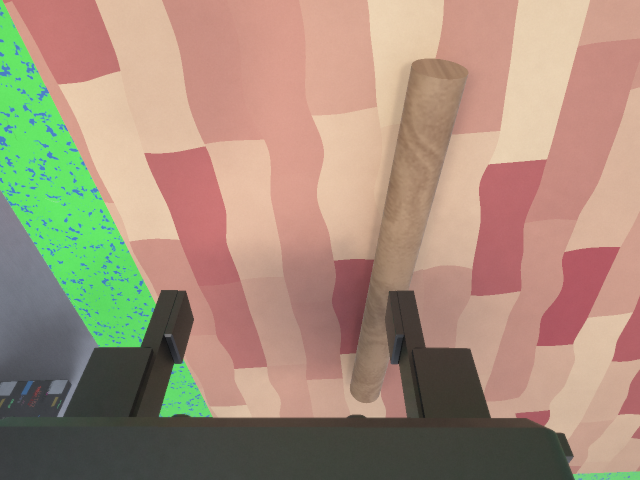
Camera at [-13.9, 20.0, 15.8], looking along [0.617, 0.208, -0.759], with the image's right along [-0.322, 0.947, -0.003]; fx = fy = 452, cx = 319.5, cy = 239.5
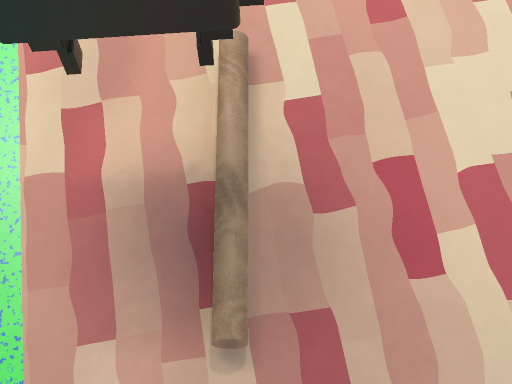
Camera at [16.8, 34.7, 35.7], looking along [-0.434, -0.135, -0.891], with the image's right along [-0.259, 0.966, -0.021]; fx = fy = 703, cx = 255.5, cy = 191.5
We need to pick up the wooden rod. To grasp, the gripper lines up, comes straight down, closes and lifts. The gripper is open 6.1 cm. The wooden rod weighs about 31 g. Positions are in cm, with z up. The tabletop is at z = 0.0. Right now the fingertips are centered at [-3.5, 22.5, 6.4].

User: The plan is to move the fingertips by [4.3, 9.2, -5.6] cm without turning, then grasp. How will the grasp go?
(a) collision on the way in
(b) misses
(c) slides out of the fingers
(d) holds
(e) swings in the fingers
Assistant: a

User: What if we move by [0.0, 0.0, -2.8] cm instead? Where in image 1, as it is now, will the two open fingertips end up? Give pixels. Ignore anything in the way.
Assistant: [207, 244] and [377, 245]

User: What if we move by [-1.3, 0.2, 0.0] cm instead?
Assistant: [202, 279] and [409, 279]

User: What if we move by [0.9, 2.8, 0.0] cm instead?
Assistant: [271, 338] and [452, 339]

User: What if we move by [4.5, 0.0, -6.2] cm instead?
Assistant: [205, 265] and [333, 265]

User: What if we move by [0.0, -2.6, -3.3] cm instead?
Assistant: [137, 218] and [309, 219]

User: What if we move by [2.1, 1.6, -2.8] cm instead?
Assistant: [240, 292] and [395, 292]

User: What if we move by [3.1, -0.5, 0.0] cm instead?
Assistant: [164, 356] and [337, 356]

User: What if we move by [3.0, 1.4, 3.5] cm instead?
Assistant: [196, 468] and [400, 468]
